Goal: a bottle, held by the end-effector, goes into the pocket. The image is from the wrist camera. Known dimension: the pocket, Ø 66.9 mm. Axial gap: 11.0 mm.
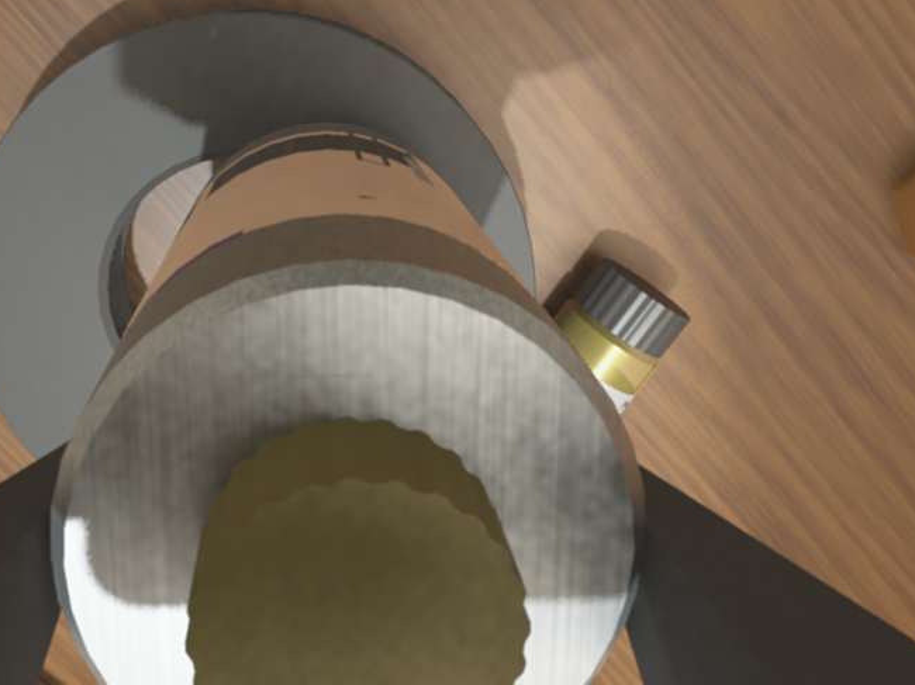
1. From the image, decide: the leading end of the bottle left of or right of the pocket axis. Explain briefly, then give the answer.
Leading end at [325, 263], pocket at [249, 296]
Gap along the axis ≈ 11.0 mm
Pushed straight in, it lands at [326, 247]
Its miss has a component of 67.7 px right
Scale that way ≈ 4.33 px/mm
Offset = 67.7 / 4.33 = 15.6 mm
Answer: right

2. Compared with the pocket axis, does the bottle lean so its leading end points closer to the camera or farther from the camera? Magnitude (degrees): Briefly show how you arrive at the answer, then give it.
Leading end at [325, 263]
50 mm back along its center line: [333, 348]
If it were straight, that would be at [320, 362]
The difference has a component of 15.7 px closer to the camera
At about 5.62 px/mm, that's 15.7 / 5.62 = 2.8 mm
Its rear end leans asin(2.8 / 50) = 3° that way, so its leading end points farther from the camera
Answer: farther, 3°

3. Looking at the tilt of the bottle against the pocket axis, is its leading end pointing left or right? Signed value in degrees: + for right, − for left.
-2

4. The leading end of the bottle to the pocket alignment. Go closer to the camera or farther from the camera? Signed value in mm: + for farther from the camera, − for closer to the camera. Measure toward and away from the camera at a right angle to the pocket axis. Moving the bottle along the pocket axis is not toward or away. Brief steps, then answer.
Leading end at [325, 263], pocket at [249, 296]
Gap along the axis ≈ 11.0 mm
Pushed straight in, it lands at [326, 247]
Its miss has a component of 61.8 px closer to the camera
Scale that way ≈ 4.09 px/mm
Offset = 61.8 / 4.09 = 15.1 mm
Answer: +15.1

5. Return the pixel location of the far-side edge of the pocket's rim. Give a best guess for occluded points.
[228, 424]

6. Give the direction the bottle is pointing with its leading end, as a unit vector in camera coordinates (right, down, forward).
[-0.03, -0.19, 0.98]
